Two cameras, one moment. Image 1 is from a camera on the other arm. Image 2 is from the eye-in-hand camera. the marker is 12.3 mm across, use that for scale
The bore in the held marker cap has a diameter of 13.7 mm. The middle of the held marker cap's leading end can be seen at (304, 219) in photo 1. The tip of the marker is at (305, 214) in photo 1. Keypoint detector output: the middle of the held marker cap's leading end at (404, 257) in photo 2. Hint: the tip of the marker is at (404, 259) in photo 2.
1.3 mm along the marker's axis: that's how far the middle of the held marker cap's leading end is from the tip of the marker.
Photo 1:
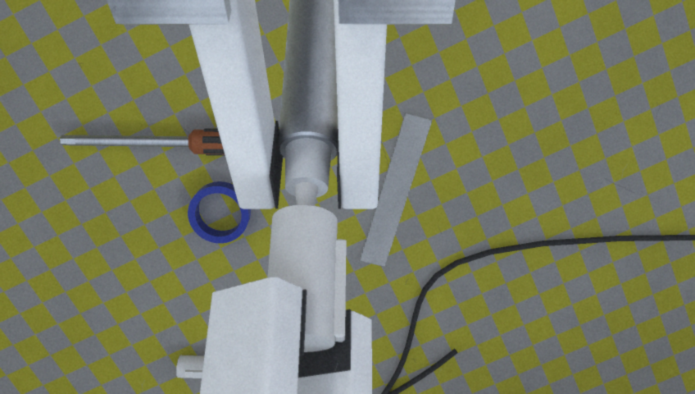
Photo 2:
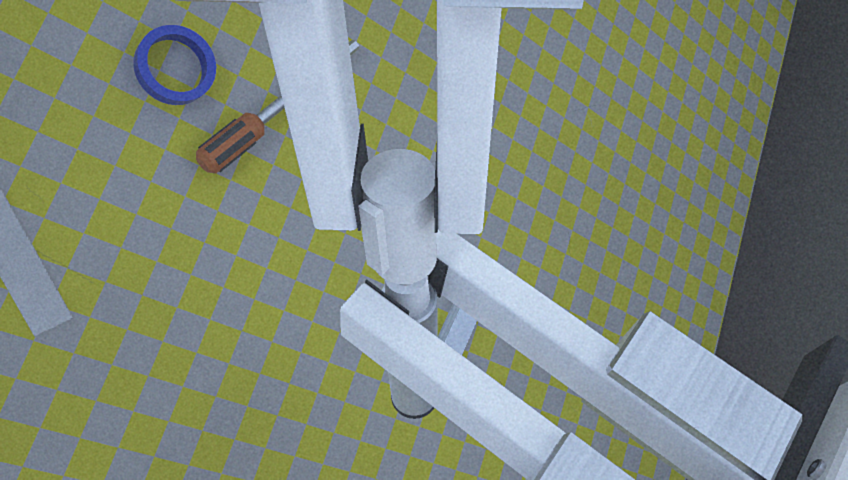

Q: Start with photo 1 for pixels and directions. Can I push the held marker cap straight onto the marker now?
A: Yes. It's lined up and straight, so slide it straight on.
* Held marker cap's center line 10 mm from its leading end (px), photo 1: (303, 256)
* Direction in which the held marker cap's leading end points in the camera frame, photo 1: [0.00, -0.88, 0.47]
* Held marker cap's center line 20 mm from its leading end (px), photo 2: (400, 208)
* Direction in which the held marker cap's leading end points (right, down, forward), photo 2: [0.01, 0.57, 0.82]
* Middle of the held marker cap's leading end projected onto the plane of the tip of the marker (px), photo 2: (404, 259)
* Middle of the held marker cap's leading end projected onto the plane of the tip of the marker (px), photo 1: (305, 214)

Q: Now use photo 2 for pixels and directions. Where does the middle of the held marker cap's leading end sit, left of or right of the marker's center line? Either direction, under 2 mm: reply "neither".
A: neither
